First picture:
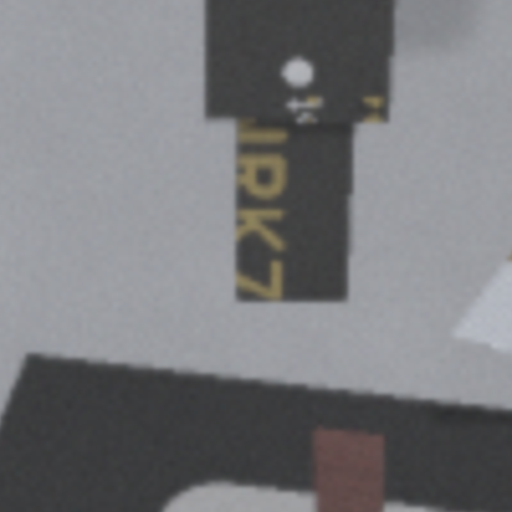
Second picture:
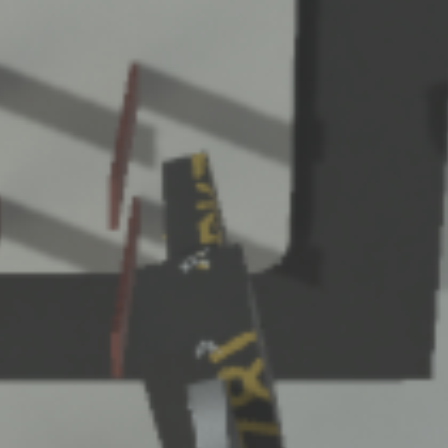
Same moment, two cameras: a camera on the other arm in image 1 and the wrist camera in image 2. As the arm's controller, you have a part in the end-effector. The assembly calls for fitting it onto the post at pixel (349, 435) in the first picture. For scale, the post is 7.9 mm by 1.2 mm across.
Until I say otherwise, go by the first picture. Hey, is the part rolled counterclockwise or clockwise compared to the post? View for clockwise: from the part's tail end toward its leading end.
Counterclockwise
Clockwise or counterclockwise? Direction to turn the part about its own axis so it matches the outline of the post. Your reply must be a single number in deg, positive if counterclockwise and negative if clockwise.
-12
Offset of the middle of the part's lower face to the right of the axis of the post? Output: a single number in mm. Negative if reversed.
-6.7
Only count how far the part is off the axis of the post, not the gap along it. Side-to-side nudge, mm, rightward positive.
6.7 mm
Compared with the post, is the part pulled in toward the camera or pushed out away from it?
Pushed out
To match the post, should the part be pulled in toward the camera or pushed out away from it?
Pulled in
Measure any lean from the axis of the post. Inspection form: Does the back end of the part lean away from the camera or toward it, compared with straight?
The back end leans 5° away from the camera.
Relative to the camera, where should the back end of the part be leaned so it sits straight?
Toward the camera
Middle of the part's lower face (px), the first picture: (290, 287)
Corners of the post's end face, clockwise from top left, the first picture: (316, 427), (384, 435), (382, 442), (314, 434)
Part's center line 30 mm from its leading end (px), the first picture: (296, 52)
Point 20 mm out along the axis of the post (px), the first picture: (351, 297)
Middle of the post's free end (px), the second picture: (113, 205)
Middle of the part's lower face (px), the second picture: (193, 196)
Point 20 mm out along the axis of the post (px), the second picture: (97, 299)
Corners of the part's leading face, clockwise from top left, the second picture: (160, 160), (206, 149), (226, 230), (180, 241)
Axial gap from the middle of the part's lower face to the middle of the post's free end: 10.9 mm
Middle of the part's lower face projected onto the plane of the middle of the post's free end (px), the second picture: (197, 150)
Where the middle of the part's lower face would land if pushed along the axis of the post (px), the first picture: (291, 361)
